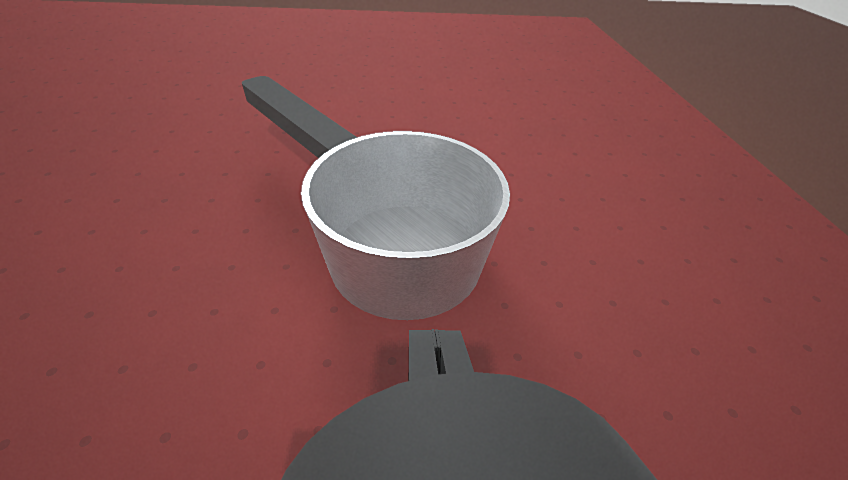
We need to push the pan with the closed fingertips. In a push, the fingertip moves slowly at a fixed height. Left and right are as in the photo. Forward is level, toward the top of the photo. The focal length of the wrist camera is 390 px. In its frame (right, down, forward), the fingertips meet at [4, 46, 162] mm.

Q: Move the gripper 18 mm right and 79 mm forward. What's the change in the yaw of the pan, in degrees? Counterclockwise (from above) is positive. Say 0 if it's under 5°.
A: 25

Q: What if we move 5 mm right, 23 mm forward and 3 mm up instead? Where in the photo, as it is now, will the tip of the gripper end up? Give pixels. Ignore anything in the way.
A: [444, 301]

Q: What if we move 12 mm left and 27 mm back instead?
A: [401, 416]

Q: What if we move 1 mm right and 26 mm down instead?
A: [433, 379]
